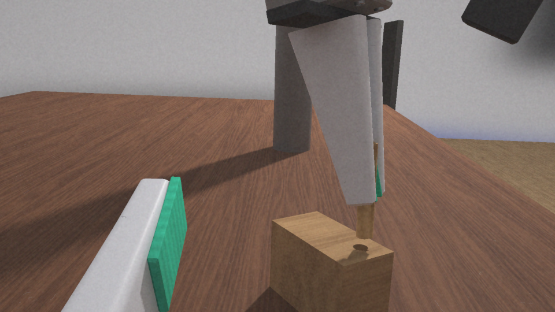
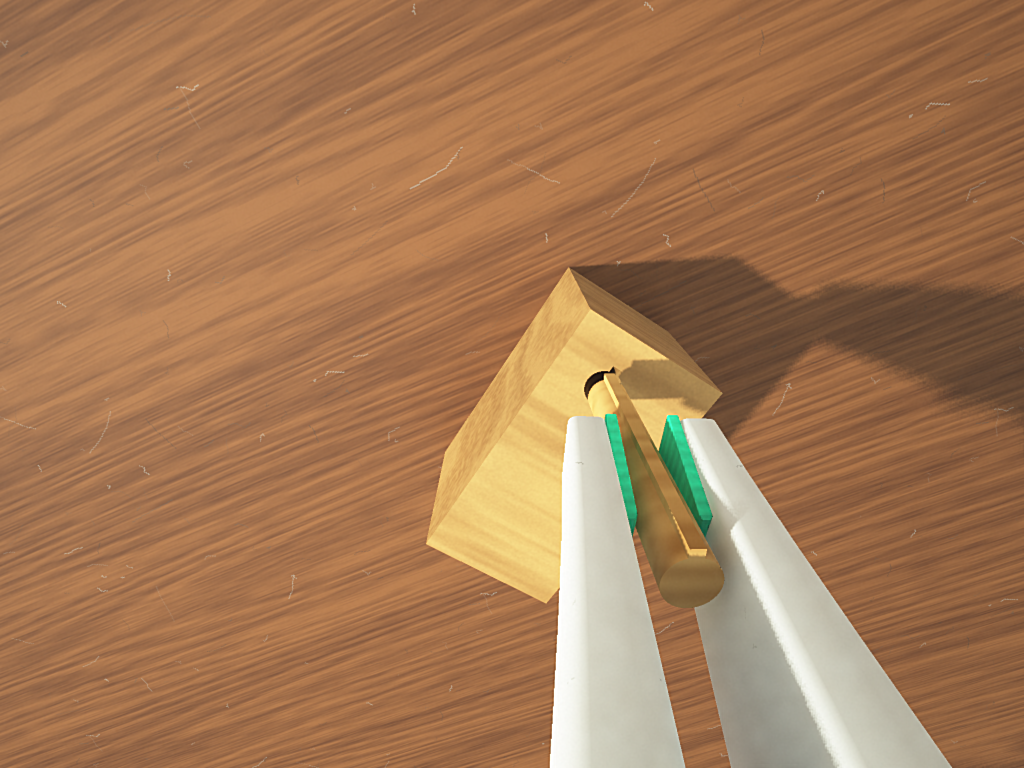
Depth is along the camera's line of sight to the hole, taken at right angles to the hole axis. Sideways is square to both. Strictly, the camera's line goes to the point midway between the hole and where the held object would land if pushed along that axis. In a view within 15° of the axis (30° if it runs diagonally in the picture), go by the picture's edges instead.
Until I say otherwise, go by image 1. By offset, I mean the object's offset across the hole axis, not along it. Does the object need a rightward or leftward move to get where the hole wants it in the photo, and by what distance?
Leftward, 1.0 mm

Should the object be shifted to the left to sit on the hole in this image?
Yes

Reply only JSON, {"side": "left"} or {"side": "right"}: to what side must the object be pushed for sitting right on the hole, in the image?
{"side": "left"}

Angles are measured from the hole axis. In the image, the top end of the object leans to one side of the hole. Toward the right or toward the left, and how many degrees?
Toward the left, 2°

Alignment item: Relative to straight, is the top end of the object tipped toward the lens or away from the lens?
The top end is tipped 2° toward the lens.

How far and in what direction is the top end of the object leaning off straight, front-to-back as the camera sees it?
2° toward the camera

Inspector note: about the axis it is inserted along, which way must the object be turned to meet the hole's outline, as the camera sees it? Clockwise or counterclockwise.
clockwise

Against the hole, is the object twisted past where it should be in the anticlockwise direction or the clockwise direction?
anticlockwise
